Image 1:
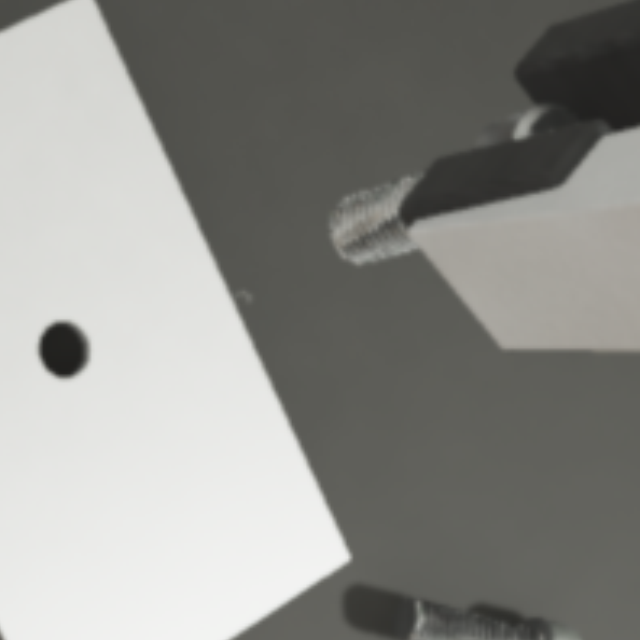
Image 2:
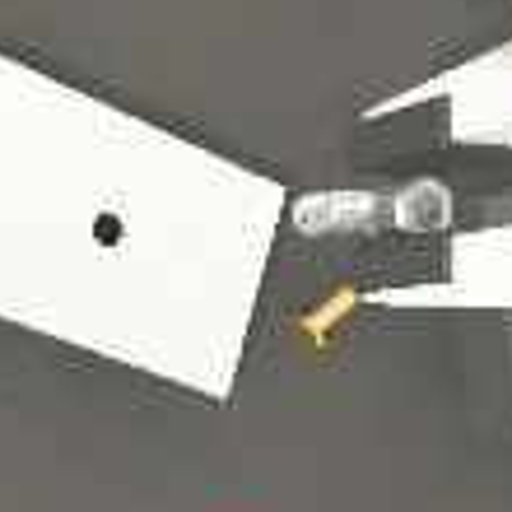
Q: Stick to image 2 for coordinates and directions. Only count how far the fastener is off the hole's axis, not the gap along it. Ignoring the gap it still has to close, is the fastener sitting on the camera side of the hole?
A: No
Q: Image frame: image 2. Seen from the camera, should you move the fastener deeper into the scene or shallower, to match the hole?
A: Shallower
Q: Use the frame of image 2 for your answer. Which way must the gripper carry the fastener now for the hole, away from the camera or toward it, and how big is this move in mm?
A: Toward the camera, 4 mm.
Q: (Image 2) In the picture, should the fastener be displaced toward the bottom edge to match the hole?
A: No
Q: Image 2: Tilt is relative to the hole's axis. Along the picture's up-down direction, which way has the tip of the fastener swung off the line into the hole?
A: Upward
